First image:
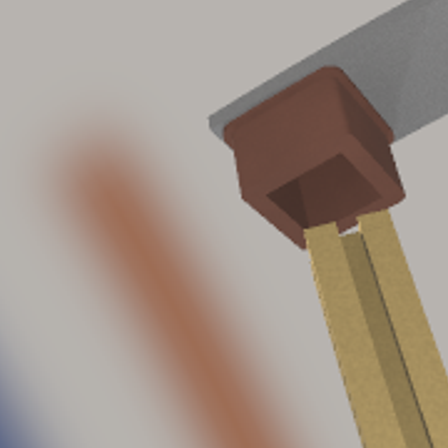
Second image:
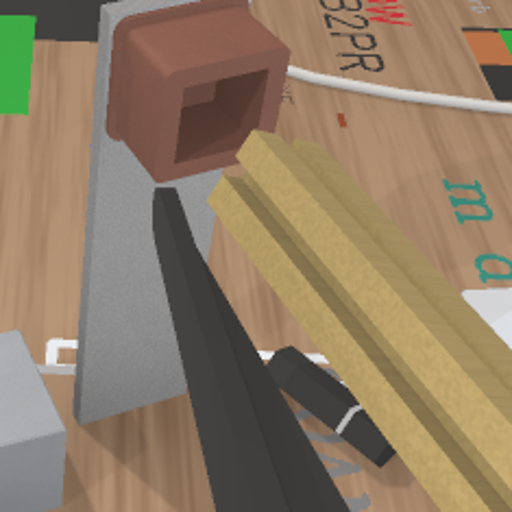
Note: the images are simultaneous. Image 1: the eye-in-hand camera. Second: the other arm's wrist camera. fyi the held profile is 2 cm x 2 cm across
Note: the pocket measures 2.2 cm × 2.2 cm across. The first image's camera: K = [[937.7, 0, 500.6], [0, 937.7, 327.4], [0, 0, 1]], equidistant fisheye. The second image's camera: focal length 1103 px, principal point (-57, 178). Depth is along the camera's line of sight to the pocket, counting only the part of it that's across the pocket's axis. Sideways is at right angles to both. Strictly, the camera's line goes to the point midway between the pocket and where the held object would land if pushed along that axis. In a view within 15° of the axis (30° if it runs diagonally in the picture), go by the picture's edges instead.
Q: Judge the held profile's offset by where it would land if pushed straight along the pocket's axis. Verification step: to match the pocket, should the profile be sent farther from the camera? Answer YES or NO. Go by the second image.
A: NO

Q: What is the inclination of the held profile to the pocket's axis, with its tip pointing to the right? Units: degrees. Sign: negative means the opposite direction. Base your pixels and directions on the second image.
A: 2

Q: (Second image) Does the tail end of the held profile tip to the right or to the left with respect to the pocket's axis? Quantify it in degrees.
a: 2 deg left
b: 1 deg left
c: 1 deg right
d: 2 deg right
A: a

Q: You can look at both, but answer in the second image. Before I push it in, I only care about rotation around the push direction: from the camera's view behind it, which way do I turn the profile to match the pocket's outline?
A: Counterclockwise

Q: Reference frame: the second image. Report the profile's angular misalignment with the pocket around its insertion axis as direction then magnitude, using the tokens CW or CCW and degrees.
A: CW 25

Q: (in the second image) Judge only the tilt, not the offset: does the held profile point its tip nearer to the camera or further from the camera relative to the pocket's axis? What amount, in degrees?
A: 0 deg

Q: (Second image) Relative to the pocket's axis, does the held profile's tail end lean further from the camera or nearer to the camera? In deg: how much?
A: 0 deg
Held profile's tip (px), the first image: (349, 245)
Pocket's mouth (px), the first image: (325, 196)
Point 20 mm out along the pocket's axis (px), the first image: (341, 258)
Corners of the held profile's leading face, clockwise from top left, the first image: (304, 229), (388, 209), (391, 259), (313, 279)
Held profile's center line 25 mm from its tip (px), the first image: (376, 331)
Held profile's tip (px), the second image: (262, 171)
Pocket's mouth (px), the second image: (221, 117)
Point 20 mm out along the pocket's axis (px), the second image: (267, 166)
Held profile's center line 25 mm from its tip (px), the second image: (324, 245)
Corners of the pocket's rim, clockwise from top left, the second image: (184, 87), (269, 68), (255, 144), (174, 164)
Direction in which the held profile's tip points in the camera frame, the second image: [-0.30, -0.61, 0.73]
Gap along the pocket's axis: 18.1 mm
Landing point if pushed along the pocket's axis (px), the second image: (221, 127)
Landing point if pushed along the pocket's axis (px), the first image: (334, 189)
